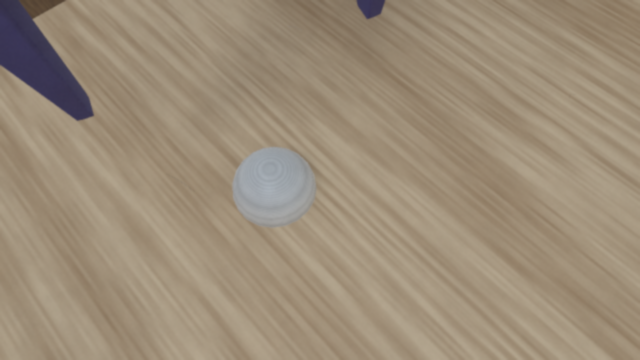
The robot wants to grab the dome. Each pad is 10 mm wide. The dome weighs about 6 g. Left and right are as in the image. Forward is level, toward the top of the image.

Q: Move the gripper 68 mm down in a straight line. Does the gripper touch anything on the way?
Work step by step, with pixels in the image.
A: Path of the gripper's tip: (234, 56) to (262, 161)
Height above the table: 53 mm to -16 mm
After 54 mm, a finger hits the table at (351, 99).
Answer: Yes.
